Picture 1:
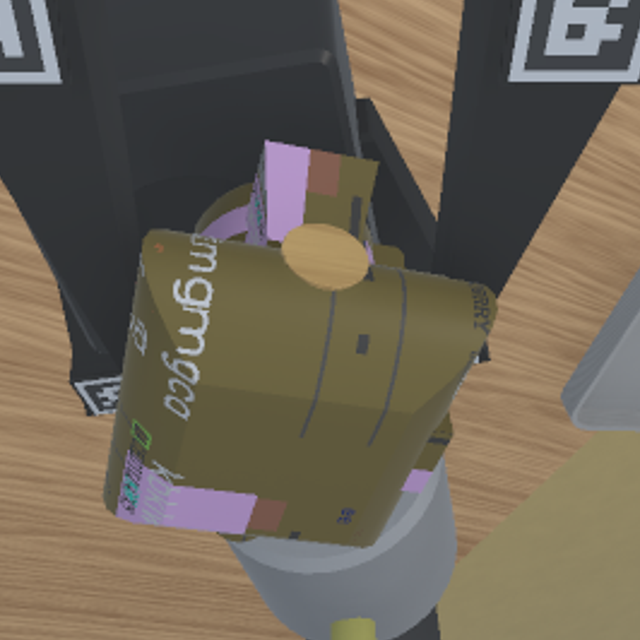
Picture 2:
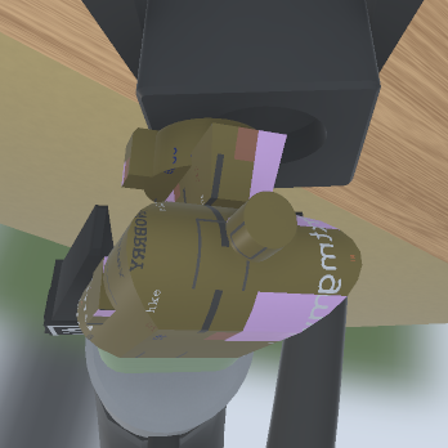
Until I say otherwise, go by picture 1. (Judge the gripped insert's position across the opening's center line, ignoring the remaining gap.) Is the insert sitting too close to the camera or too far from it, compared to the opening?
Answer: Too close

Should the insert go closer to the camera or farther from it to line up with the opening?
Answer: Farther

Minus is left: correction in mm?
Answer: -14.4 mm

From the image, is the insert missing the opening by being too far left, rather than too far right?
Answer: No

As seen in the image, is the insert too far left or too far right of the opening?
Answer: Too far right

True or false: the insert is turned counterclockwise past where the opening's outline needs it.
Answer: False
